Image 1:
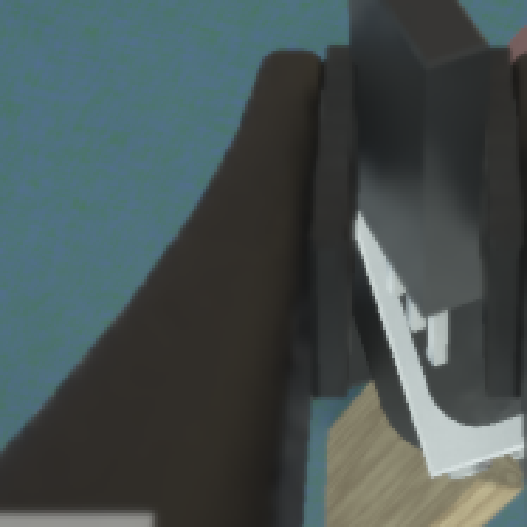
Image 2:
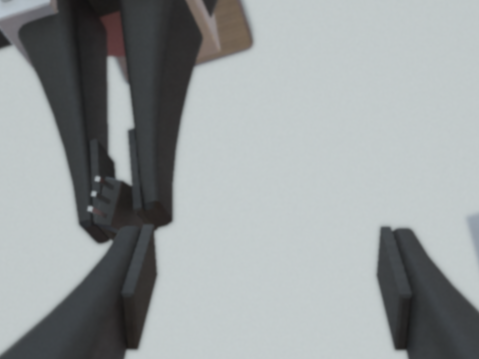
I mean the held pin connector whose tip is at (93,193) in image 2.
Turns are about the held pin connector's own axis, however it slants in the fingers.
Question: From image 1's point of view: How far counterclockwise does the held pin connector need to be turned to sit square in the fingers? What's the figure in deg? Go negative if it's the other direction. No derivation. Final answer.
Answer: -26
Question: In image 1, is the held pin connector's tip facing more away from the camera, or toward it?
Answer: Away
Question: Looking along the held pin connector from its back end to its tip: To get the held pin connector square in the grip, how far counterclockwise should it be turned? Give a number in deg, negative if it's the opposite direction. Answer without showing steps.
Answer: -26
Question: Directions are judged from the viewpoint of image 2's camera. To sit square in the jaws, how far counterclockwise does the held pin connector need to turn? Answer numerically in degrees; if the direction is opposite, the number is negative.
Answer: 26
